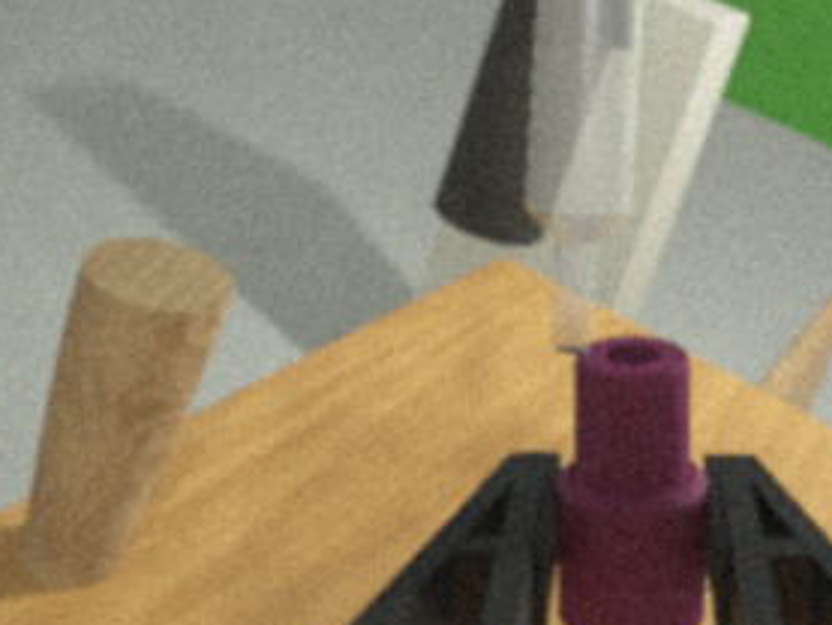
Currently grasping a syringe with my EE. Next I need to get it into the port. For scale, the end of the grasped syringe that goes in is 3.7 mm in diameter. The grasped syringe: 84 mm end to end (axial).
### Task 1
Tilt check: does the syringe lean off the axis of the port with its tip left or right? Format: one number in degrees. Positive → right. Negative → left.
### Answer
-3

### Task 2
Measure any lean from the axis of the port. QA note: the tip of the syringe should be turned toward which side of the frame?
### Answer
Right

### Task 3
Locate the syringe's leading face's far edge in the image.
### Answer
[570, 346]

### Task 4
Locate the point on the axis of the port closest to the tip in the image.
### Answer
[632, 350]

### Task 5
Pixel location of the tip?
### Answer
[570, 350]

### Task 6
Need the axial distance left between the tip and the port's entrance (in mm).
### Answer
0.3 mm

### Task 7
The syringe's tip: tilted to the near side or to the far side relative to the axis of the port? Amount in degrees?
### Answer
Near side, 7°

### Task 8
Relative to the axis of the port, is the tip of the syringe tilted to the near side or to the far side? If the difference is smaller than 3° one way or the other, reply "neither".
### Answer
Near side

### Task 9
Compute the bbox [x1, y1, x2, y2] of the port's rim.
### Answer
[603, 343, 662, 365]

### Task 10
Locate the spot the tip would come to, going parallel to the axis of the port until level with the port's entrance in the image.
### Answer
[570, 354]

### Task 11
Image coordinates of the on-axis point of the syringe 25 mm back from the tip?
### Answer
[586, 67]

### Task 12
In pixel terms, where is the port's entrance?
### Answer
[632, 354]

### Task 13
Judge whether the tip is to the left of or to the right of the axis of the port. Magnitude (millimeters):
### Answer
Left, 5.5 mm

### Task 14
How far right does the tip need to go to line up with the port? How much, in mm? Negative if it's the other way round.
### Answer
5.5

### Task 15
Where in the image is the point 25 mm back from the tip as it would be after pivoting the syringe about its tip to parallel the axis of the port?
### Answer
[571, 70]
